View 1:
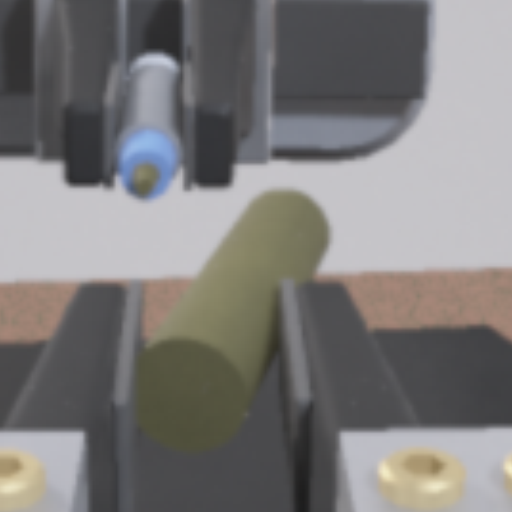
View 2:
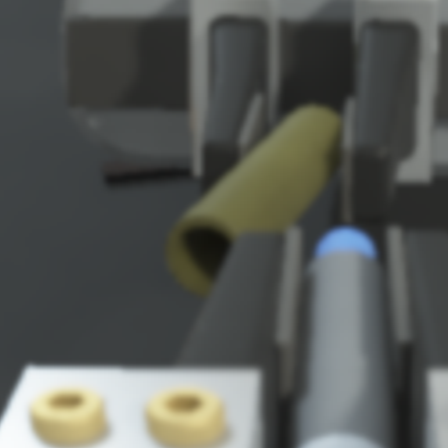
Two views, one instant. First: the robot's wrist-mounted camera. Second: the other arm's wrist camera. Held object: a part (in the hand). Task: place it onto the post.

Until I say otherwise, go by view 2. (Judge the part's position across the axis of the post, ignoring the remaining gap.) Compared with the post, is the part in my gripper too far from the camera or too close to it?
It's too far from the camera.
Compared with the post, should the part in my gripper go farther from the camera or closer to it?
It should go closer to the camera.
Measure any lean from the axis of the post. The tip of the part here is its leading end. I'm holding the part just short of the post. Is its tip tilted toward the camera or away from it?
Away from the camera.
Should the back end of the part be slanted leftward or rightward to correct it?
It should be slanted leftward.
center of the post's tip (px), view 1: [144, 188]
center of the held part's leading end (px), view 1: [285, 232]
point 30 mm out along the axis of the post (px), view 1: [138, 259]
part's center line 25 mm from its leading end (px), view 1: [248, 292]
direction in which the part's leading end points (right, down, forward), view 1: [0.22, -0.29, 0.93]
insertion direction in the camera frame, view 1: [-0.02, -0.31, 0.95]
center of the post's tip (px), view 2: [345, 238]
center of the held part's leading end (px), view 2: [206, 258]
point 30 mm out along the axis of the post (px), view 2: [347, 168]
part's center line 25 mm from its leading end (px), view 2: [261, 199]
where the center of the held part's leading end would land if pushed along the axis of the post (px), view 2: [203, 270]
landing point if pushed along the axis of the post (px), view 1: [283, 222]
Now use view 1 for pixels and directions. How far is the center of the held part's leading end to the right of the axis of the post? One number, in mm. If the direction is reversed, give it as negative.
19.0
